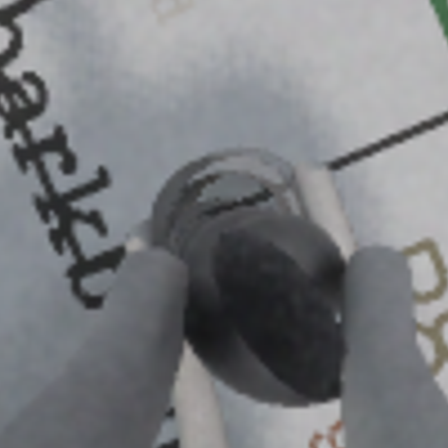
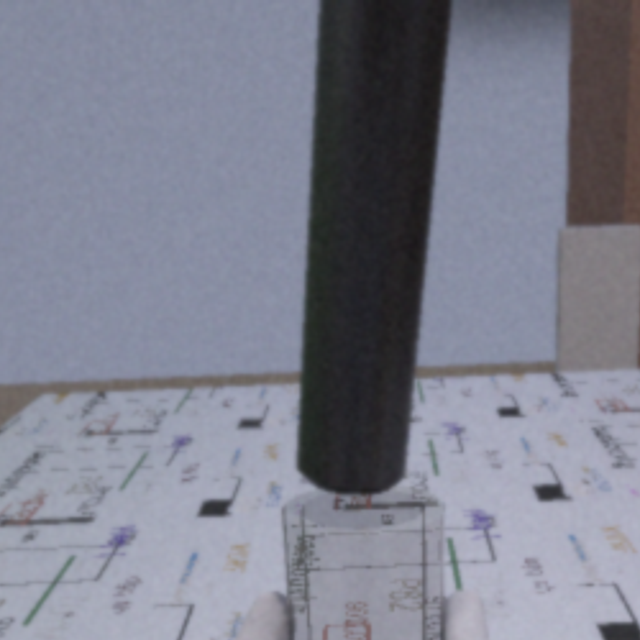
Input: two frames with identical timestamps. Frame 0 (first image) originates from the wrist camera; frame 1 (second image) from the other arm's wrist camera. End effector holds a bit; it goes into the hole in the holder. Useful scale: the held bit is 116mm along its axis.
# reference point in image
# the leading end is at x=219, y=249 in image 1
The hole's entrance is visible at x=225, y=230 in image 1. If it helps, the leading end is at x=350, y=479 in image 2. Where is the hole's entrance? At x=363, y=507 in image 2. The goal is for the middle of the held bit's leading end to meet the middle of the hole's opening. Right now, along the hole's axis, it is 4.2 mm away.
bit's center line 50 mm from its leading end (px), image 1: x=236, y=267
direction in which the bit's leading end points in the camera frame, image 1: [-0.12, -0.02, 0.99]
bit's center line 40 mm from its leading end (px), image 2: x=378, y=106
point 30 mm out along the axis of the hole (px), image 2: x=353, y=247
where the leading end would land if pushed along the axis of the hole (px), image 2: x=351, y=513
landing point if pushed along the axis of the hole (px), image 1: x=221, y=248
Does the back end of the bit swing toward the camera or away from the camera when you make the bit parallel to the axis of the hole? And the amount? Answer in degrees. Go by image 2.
away, 3°
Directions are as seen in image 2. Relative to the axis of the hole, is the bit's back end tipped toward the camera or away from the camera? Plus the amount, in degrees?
toward, 3°
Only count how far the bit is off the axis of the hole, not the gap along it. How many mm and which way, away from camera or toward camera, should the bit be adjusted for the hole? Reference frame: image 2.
1.8 mm away from the camera.
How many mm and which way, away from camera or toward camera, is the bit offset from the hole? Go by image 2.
1.8 mm toward the camera.
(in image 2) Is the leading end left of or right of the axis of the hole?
left
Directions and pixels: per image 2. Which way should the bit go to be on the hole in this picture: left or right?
right
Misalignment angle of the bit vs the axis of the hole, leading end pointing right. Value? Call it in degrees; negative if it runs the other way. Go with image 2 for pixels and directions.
-6
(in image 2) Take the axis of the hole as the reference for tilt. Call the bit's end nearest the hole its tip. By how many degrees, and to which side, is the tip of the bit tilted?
6° to the left
